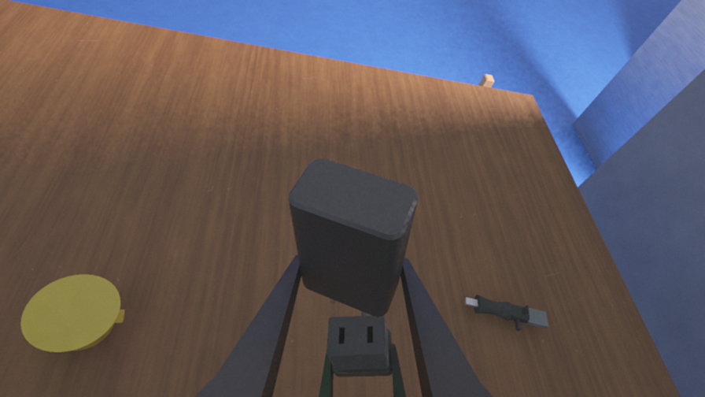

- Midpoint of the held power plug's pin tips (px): [350, 303]
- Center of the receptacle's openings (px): [355, 334]
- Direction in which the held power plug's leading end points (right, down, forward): [-0.02, 0.63, 0.77]
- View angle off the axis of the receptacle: 22°
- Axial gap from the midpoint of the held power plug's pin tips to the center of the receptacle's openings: 31.0 mm
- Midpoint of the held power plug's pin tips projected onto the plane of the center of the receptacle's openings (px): [361, 333]
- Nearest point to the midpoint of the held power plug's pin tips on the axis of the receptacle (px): [344, 305]
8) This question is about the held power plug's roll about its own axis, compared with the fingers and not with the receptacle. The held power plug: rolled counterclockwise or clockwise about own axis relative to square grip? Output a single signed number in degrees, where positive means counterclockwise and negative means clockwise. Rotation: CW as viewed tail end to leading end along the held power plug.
-21
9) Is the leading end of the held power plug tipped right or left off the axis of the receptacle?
Left
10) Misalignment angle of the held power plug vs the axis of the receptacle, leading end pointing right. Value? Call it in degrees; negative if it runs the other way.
-9
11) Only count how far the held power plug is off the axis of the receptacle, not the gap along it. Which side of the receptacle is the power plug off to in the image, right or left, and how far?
Right, 2.4 mm
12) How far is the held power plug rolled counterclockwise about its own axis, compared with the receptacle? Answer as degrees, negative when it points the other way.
-21
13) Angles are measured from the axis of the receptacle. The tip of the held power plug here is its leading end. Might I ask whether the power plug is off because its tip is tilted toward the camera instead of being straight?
No
